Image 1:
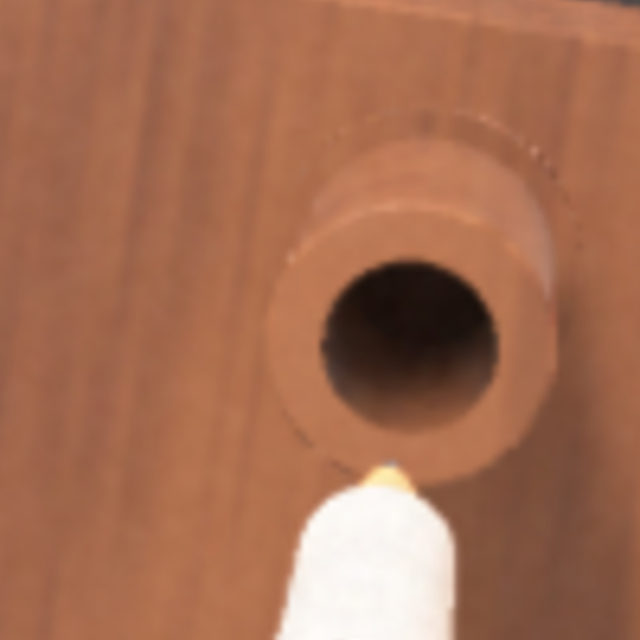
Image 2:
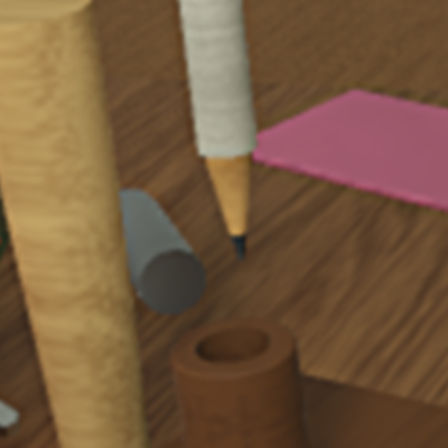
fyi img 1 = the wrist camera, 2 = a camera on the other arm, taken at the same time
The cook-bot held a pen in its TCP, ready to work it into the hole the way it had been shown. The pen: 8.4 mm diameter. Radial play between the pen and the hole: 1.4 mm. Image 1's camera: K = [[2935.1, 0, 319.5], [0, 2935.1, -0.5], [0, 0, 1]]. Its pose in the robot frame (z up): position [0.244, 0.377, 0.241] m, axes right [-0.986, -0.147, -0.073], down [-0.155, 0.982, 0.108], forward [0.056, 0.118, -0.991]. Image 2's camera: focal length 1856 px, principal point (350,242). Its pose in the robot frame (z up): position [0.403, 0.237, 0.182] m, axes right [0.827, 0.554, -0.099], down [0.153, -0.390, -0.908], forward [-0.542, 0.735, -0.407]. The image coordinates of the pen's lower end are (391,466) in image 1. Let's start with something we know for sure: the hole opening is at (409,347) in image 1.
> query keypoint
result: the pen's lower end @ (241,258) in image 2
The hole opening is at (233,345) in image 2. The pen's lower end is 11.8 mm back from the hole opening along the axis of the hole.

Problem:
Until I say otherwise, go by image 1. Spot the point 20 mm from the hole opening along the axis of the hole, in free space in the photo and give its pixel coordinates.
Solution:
(394,427)
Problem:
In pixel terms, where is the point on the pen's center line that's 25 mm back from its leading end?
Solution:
(369,615)
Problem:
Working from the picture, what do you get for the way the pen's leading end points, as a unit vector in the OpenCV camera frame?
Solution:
[0.07, -0.14, 0.99]
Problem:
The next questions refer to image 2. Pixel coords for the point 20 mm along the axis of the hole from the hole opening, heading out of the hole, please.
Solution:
(215,219)
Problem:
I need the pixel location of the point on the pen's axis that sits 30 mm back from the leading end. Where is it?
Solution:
(217,59)
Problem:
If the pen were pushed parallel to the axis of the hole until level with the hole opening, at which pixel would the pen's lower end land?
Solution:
(251,331)
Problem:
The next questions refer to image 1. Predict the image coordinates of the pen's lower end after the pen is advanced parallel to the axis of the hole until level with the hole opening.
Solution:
(400,416)
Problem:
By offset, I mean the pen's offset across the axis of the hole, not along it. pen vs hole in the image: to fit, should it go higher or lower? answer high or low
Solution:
high
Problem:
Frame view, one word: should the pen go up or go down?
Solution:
up
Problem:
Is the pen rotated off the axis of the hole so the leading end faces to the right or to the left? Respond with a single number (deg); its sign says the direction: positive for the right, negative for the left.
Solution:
0
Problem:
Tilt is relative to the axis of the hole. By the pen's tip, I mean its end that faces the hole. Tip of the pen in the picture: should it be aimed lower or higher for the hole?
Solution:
lower
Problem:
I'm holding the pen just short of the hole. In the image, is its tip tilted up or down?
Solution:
Up
